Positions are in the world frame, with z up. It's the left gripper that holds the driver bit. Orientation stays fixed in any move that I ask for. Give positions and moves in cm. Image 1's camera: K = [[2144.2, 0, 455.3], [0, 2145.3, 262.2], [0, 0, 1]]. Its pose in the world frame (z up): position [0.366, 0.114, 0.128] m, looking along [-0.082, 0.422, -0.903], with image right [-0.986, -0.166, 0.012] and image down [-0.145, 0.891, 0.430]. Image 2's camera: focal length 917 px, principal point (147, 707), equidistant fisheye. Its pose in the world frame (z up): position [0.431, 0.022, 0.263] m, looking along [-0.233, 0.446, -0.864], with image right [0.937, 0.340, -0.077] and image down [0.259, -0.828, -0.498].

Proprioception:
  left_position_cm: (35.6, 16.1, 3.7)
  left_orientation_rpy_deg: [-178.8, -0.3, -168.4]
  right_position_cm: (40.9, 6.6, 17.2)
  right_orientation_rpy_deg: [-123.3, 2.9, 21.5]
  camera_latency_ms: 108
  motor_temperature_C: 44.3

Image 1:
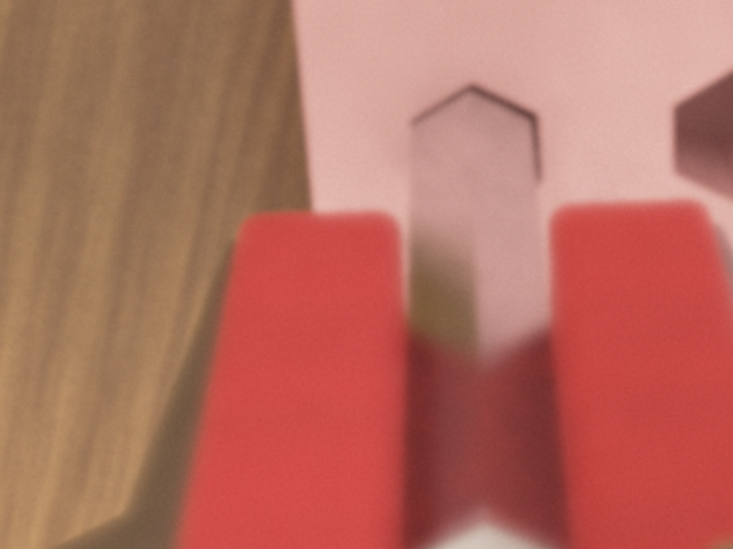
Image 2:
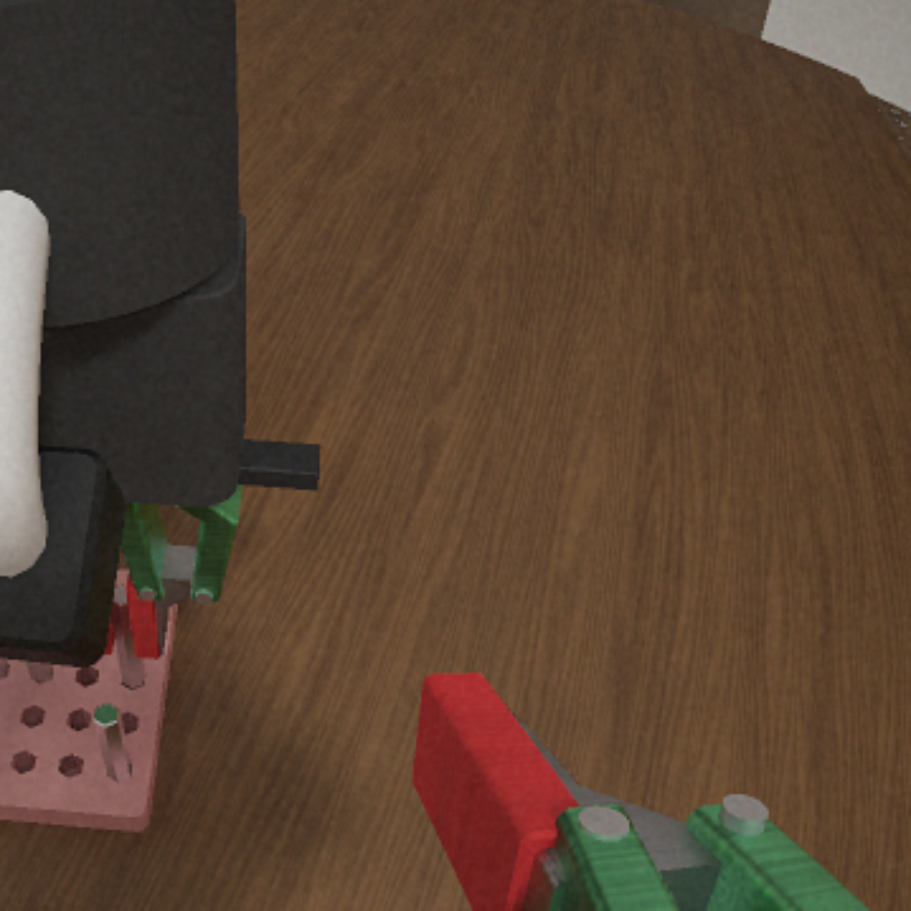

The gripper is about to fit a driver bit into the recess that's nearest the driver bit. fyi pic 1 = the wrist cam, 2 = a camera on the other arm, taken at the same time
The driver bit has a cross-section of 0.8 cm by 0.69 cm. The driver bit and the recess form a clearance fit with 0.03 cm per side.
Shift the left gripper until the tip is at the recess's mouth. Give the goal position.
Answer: (35.6, 16.1, 3.7)
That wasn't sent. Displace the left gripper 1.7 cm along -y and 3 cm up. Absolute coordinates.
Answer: (35.6, 14.4, 6.7)
